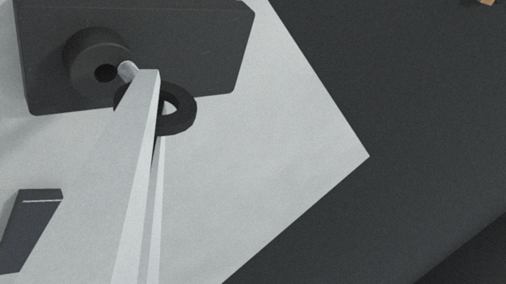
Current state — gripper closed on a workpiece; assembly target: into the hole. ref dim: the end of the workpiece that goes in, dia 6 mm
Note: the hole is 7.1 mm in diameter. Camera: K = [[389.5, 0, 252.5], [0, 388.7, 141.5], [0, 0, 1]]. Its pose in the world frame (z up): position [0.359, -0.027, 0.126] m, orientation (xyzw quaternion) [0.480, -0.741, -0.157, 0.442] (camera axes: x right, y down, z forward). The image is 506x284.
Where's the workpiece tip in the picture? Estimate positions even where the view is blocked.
(126, 68)

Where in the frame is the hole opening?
(105, 73)

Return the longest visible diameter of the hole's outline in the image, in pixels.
23 px

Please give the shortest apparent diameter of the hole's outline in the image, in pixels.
19 px

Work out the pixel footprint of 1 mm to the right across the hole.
3.3

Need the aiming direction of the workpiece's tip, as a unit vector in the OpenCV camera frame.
[-0.58, -0.62, 0.53]

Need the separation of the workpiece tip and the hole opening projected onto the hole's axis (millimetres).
0 mm

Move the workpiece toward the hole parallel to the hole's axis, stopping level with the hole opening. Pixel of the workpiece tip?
(125, 67)

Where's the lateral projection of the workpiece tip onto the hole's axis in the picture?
(106, 74)

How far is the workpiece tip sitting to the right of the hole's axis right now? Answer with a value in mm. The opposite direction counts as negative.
6

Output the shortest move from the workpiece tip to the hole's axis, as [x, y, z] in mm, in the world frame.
[1.4, 6.3, 0.0]

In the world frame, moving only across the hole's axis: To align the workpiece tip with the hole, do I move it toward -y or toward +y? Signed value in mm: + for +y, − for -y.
6

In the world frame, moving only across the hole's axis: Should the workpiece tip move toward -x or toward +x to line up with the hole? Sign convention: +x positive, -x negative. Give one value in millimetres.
1

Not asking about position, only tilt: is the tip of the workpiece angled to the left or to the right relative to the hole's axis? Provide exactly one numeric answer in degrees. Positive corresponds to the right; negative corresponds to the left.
-5

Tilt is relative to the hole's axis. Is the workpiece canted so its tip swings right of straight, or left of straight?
Left

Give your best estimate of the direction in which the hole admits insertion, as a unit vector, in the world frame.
[0.00, 0.00, -1.00]

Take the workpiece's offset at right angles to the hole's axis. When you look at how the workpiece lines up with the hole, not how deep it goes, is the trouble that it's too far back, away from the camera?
Yes

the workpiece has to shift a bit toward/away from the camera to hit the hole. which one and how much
toward, 1 mm
